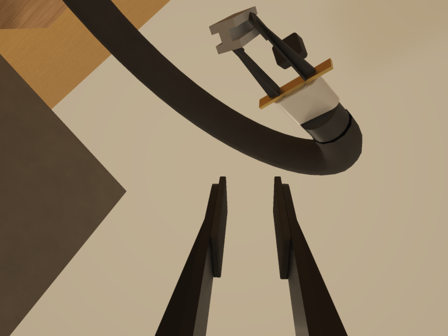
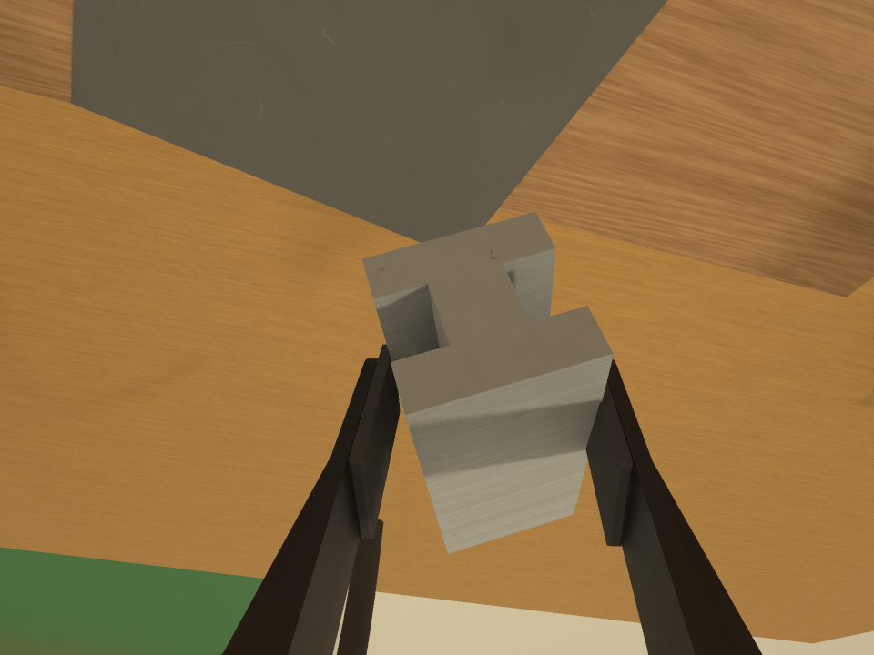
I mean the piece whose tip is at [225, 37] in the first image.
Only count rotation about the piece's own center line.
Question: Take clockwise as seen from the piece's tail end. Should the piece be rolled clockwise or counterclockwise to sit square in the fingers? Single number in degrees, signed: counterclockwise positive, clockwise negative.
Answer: -18
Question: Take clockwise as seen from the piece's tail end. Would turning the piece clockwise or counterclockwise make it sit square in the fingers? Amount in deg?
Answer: clockwise, 18°
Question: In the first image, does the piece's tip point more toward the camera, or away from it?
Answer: toward
